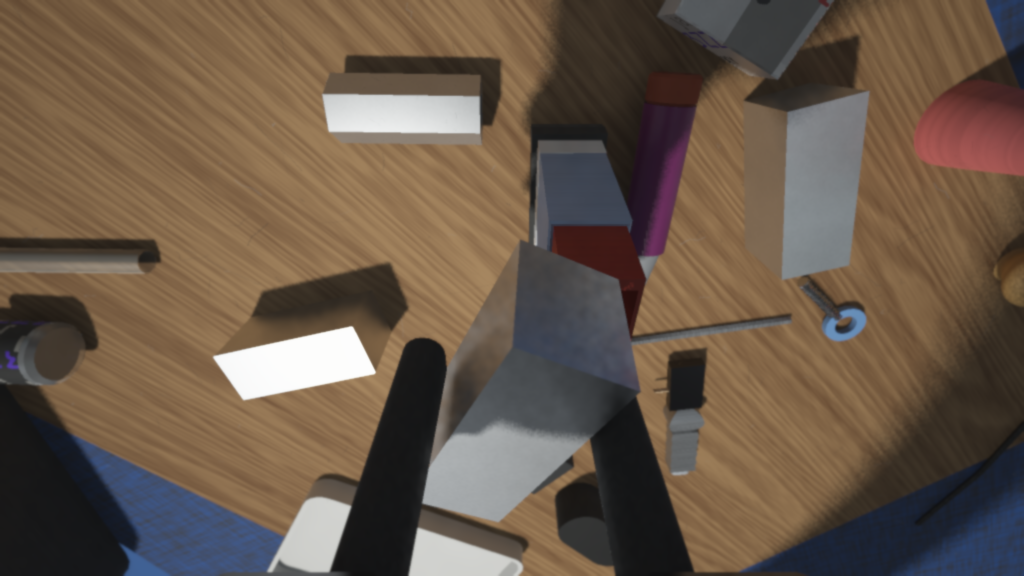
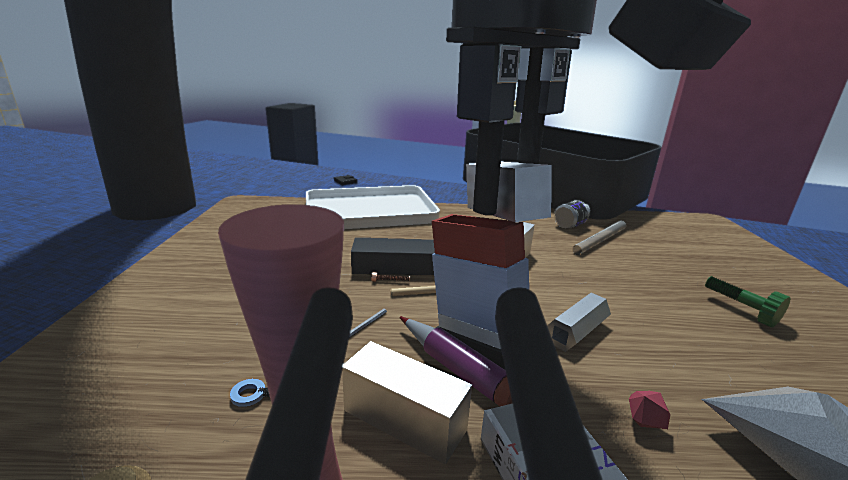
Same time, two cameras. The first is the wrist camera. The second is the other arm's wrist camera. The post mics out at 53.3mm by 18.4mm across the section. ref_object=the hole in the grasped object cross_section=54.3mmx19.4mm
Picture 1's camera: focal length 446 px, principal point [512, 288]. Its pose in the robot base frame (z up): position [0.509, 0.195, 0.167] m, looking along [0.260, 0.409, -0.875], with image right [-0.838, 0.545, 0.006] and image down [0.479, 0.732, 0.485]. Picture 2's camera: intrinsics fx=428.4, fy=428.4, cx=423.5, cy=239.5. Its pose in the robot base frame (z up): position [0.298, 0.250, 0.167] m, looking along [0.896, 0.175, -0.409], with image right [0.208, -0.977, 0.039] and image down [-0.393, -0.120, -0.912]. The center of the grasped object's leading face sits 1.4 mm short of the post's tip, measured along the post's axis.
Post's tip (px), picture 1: [589, 360]
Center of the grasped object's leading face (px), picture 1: [511, 344]
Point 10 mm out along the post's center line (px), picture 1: [595, 393]
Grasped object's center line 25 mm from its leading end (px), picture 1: [505, 438]
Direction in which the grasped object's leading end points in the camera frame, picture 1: [0.05, -0.65, 0.76]
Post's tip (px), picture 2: [475, 221]
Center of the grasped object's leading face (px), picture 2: [505, 212]
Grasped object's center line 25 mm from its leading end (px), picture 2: [505, 170]
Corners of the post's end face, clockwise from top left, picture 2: [431, 220], [451, 214], [523, 222], [504, 230]
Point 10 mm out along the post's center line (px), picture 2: [473, 204]
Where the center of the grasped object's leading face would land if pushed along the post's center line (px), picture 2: [505, 214]
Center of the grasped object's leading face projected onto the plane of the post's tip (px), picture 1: [511, 340]
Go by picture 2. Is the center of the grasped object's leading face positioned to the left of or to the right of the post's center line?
Right
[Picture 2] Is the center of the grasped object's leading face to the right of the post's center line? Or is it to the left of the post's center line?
Right
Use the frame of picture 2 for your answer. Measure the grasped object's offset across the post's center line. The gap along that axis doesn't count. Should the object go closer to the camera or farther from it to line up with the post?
Closer
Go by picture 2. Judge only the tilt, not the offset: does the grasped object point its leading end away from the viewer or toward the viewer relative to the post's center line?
Toward
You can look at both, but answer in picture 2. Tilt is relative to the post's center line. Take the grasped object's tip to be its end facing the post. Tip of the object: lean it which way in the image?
Right
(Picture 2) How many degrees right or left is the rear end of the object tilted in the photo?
2° right.
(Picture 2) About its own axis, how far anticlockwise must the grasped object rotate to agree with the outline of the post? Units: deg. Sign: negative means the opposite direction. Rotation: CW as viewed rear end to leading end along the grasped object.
24
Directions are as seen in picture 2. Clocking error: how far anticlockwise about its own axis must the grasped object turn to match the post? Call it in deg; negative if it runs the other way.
24
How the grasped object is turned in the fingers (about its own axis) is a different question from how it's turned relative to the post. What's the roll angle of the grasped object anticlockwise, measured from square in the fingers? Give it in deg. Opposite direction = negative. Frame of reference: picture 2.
-24
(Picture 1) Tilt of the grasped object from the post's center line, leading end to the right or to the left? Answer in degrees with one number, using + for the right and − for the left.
3
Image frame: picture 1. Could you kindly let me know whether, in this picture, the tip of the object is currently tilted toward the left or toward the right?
The tip is tilted toward the right.
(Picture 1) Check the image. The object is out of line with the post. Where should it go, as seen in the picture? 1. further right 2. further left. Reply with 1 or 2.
1
